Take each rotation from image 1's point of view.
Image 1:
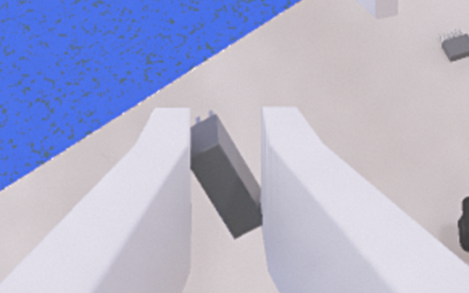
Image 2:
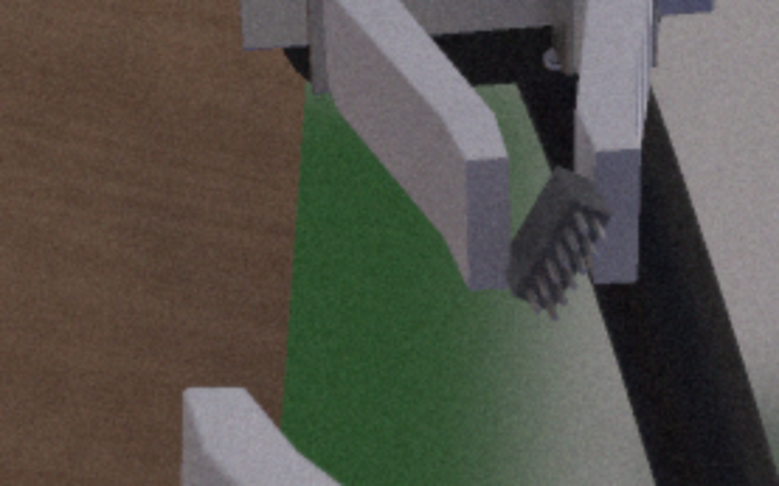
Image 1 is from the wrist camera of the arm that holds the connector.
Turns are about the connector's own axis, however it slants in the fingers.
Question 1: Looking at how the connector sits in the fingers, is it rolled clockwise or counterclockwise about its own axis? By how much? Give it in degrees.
29° counterclockwise

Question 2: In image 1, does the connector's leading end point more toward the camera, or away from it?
Away

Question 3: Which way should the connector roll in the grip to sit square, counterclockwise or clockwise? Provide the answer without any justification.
Clockwise
